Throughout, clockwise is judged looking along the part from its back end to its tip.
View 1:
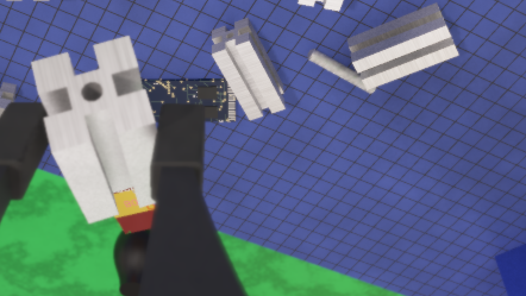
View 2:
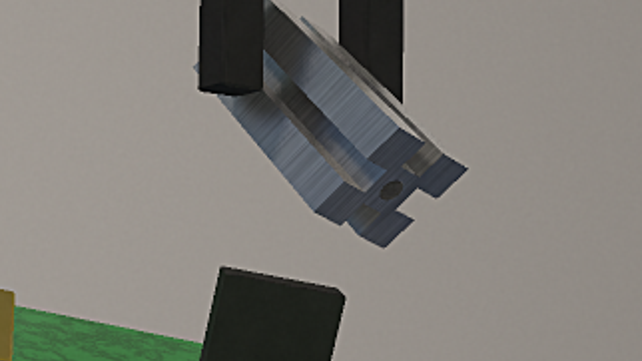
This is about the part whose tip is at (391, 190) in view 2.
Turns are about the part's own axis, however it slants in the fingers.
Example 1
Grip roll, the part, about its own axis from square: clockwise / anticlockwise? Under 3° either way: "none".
anticlockwise
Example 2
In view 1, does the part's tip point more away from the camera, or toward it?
away
